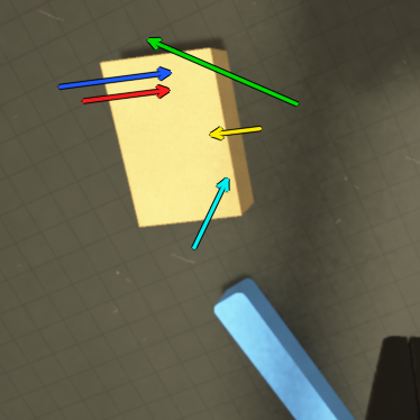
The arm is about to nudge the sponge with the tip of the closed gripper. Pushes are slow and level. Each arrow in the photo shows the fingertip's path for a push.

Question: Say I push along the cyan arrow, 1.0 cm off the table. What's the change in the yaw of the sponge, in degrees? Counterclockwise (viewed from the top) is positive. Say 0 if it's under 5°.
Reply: 14
